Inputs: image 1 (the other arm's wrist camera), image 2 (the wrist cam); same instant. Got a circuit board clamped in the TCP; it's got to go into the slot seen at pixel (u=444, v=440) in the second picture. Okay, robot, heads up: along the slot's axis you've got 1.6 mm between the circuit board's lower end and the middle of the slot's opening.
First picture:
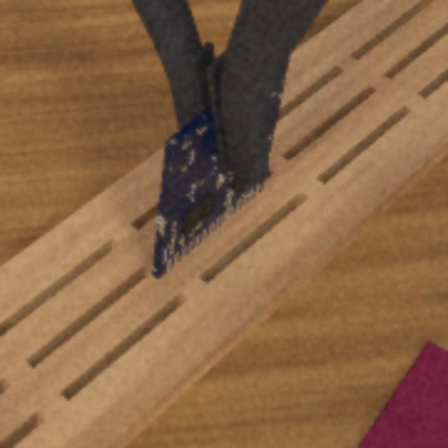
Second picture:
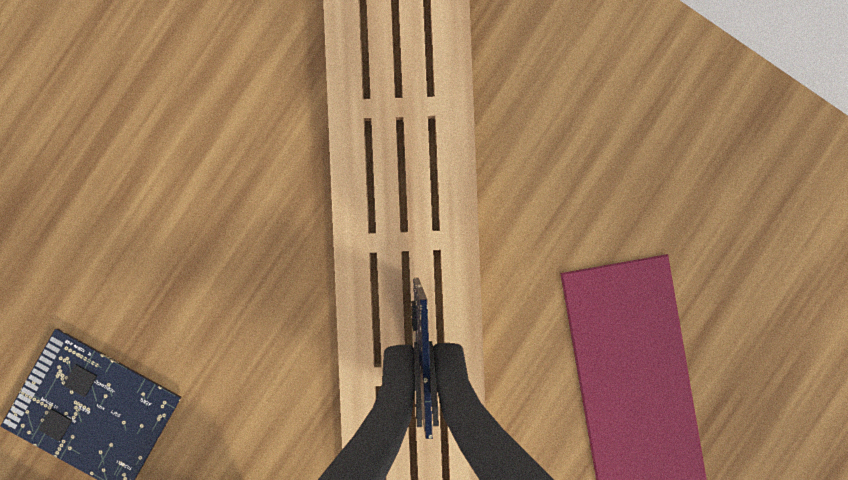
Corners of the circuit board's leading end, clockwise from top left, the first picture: (151, 275), (256, 185), (262, 189), (157, 280)
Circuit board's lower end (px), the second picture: (417, 334)
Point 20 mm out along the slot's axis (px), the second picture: (448, 463)
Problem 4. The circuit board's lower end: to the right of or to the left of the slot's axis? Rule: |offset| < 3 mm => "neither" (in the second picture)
Left
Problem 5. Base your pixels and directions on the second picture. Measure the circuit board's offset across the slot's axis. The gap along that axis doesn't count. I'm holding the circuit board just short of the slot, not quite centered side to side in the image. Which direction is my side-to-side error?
Leftward.
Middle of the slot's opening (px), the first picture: (126, 344)
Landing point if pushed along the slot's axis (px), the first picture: (207, 236)
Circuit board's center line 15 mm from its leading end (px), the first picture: (216, 183)
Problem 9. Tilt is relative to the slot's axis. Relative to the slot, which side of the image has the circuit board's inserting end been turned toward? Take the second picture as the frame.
Left
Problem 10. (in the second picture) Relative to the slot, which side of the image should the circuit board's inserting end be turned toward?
Right
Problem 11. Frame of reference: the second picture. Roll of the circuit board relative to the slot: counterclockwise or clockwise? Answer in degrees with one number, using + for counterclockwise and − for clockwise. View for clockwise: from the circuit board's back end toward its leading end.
0
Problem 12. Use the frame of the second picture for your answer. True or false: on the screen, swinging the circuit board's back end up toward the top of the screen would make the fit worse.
False
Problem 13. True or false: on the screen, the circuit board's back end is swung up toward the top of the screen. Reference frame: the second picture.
False
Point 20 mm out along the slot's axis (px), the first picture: (133, 275)
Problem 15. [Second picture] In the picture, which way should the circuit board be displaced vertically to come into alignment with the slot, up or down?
Down
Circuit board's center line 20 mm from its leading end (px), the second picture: (421, 350)
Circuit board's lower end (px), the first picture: (208, 231)
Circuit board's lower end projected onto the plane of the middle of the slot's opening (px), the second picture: (417, 333)
